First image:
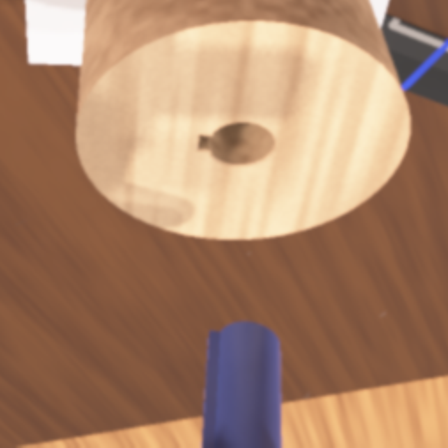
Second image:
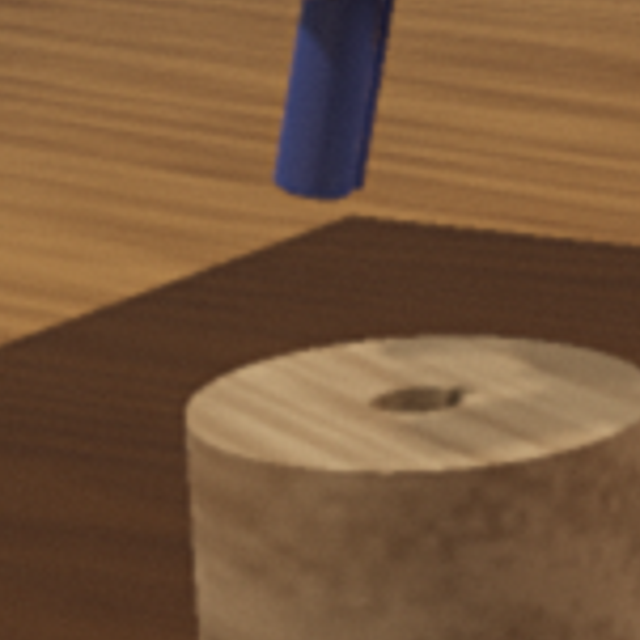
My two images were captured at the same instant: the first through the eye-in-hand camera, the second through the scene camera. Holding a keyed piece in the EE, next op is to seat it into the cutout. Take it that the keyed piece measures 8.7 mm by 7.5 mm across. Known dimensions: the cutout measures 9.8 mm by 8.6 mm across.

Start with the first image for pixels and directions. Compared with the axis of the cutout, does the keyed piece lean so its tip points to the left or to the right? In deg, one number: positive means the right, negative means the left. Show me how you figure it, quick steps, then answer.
Tip at (249, 340)
10 mm back along its center line: (247, 418)
If it were straight, that would be at (259, 428)
The difference has a component of 10.1 px to the left
At about 8.88 px/mm, that's 10.1 / 8.88 = 1.1 mm
Its back end leans asin(1.1 / 10) = 6° that way, so its tip points to the right
Answer: 6
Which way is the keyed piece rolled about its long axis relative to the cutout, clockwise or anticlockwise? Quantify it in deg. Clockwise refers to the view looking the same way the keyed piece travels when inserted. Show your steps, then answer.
Across its tip, its midline runs from (213, 333) to (284, 346)
Matched to the cutout, that would run from (213, 333) to (284, 346)
So it's rolled about 0°
Answer: 0°
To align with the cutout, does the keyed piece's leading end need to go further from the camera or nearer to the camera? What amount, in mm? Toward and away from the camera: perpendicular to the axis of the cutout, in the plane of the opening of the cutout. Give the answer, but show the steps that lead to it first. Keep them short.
The first image: tip at (249, 340), cutout at (241, 145)
The second image: tip at (312, 189), cutout at (416, 398)
Let g be the gap along the axis, d the offset away from the first image's camera, and s the offset to the right in the first image
s ≈ -2.0 mm
In the first image it looks 23.1 mm out along the axis: 0.78 g + 0.62 d + 0.01 s = 23.1
In the second image it looks -8.7 mm across the axis (right is positive): -0.64 d - 0.77 s = -8.7
Solving: g = 16.9 mm, d = 16.0 mm
Answer: 16.0 mm nearer
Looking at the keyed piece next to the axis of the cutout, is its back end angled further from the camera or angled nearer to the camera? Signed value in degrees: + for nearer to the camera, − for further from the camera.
11
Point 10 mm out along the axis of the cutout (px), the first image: (250, 213)
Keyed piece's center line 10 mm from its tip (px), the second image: (328, 87)
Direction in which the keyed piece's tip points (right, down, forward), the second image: [-0.16, 0.95, 0.28]
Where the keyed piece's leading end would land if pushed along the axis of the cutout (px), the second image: (321, 363)
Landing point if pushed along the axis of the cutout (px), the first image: (235, 219)
